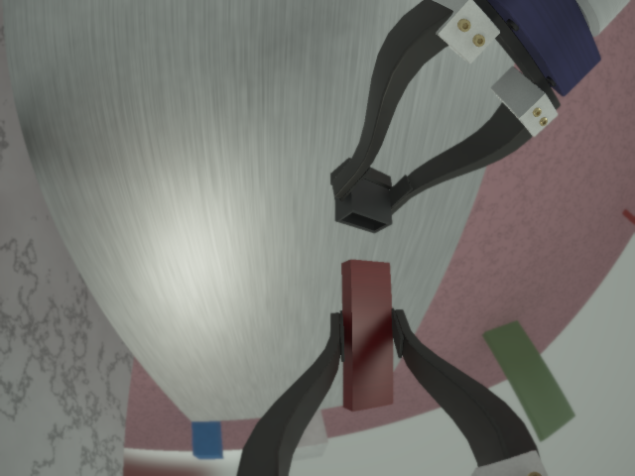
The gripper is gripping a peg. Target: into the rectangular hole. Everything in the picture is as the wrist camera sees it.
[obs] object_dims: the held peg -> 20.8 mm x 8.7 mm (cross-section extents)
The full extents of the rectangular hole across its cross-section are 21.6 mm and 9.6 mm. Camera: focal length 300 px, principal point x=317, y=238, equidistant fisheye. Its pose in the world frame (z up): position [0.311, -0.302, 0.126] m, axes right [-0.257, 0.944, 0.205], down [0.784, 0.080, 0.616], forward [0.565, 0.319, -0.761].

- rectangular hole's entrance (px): x=364, y=223
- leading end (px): x=365, y=262
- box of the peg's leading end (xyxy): [341, 259, 390, 266]
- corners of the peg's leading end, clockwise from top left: x=341, y=263, x=350, y=259, x=390, y=262, x=379, y=266
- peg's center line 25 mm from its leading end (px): x=367, y=318
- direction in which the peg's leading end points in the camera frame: [0.00, -0.96, 0.29]
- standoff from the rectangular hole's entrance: 21.4 mm
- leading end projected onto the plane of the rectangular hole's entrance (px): x=363, y=220
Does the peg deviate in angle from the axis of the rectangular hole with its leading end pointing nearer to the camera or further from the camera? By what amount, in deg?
nearer, 7 degrees
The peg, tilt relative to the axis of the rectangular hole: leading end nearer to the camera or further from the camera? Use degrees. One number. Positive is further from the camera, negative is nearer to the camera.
-7
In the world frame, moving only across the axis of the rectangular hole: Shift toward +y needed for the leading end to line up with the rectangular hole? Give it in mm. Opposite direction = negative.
1.4
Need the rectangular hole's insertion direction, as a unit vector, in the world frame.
[-0.49, 0.07, -0.87]
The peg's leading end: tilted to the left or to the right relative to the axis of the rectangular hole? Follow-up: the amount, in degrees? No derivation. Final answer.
0 degrees
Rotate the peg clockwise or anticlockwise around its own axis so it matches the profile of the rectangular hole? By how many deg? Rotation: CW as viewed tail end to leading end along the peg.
clockwise, 9 degrees
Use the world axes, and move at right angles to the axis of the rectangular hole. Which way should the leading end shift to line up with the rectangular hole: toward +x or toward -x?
+x
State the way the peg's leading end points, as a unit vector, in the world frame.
[-0.58, 0.02, -0.81]
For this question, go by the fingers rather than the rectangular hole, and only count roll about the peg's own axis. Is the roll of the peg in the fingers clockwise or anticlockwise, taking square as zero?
clockwise
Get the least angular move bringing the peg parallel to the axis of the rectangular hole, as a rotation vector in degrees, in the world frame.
[2, -6, -2]
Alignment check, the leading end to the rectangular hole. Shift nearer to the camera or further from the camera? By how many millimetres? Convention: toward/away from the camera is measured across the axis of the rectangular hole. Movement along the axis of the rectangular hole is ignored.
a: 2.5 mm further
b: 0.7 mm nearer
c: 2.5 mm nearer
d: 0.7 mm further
a
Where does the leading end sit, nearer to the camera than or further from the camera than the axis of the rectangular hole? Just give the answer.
nearer
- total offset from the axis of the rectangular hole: 2.5 mm
